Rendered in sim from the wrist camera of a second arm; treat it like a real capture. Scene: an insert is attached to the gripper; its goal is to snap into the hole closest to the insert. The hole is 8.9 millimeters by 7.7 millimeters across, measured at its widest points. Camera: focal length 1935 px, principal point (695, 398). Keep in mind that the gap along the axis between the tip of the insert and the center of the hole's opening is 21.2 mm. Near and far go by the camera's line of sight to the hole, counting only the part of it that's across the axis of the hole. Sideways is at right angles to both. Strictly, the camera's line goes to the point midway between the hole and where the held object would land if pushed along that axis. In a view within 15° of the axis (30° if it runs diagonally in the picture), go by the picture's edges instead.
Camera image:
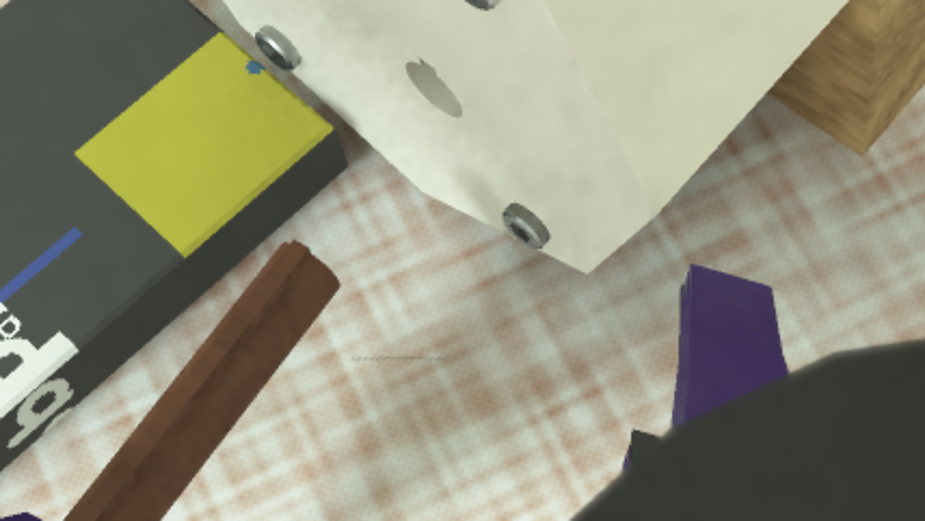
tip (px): (310, 266)
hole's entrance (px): (433, 89)
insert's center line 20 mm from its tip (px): (192, 417)
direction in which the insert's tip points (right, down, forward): [0.52, -0.78, 0.35]
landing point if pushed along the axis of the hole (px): (446, 125)
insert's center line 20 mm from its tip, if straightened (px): (175, 407)
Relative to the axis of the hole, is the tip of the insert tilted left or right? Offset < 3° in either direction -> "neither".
left
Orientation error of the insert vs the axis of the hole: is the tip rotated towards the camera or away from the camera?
away
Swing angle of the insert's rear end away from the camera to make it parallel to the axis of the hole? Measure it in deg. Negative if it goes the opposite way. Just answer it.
5
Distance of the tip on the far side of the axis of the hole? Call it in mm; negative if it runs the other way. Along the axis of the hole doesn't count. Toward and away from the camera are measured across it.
6
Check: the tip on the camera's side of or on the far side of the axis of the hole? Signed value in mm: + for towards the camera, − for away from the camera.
-6
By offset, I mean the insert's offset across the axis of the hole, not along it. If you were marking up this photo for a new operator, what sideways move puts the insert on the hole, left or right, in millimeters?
Left, 3 mm
